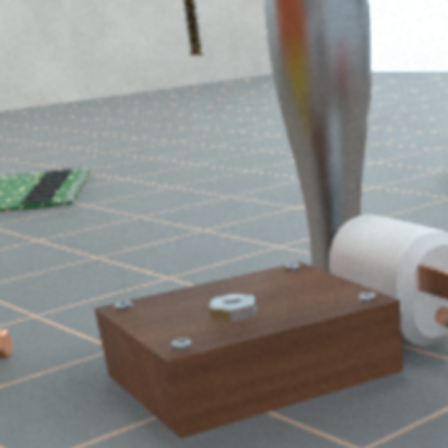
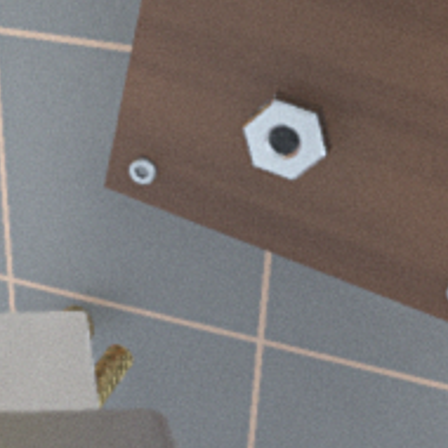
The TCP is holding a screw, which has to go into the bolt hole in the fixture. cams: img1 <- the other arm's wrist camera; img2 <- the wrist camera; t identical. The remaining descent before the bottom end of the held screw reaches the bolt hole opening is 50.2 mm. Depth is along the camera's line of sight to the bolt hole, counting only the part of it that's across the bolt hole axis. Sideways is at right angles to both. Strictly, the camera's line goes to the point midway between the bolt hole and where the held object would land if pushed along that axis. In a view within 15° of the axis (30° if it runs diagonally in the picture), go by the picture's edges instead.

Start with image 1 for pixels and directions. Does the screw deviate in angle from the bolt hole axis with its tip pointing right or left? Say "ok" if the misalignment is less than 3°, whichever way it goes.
ok
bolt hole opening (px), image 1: (231, 300)
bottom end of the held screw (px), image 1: (196, 55)
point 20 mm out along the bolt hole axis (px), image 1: (219, 210)
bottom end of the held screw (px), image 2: (120, 356)
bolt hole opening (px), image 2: (282, 142)
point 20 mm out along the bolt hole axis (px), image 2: (229, 214)
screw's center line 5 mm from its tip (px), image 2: (98, 384)
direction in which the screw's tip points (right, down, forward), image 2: [0.48, -0.55, 0.68]
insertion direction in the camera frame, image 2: [0.48, -0.55, 0.68]
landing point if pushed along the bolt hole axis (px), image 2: (280, 141)
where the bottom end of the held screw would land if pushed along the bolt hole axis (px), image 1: (230, 301)
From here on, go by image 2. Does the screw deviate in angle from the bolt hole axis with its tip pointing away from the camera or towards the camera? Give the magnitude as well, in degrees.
0°
